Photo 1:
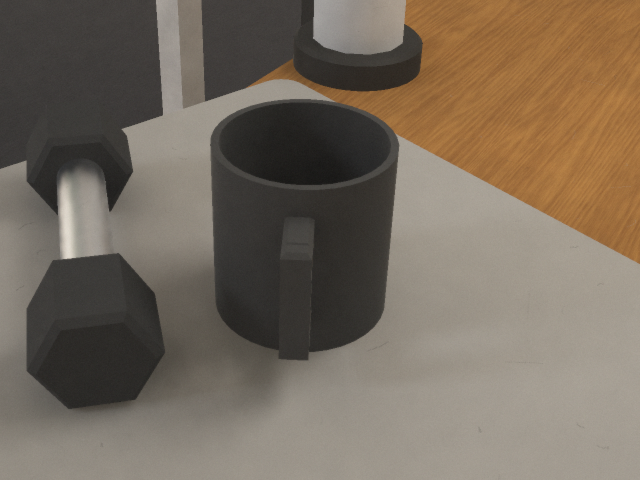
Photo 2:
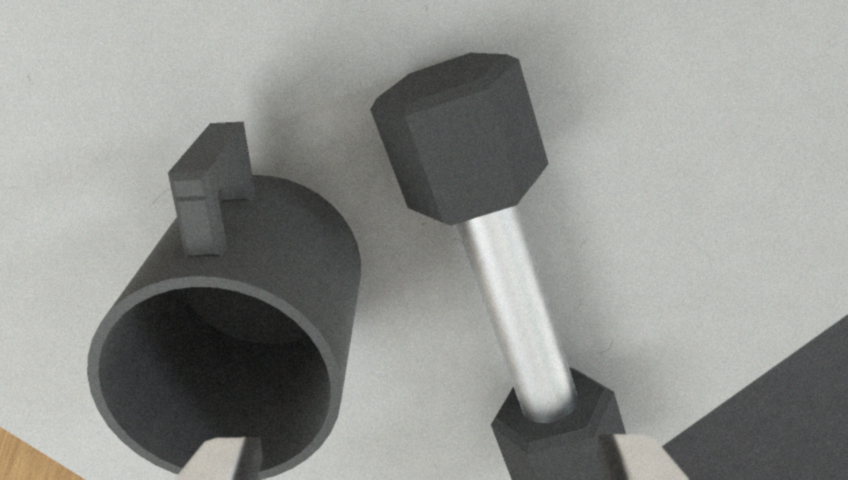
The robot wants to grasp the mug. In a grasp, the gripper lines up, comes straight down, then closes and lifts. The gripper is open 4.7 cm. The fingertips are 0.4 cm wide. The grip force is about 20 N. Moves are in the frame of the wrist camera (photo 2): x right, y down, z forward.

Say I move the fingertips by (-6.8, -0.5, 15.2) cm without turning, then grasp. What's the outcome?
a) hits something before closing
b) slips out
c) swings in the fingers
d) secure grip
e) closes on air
a
